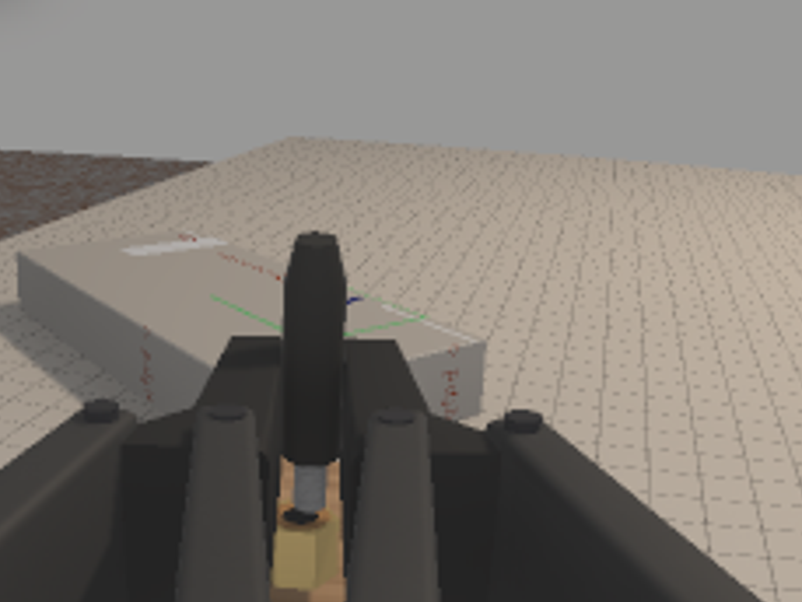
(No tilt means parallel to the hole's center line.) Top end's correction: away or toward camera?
away
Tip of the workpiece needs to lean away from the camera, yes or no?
No
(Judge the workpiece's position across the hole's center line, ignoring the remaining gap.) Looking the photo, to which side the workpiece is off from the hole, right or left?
Right
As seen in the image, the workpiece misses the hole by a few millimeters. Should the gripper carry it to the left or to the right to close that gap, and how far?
To the left, 1 mm
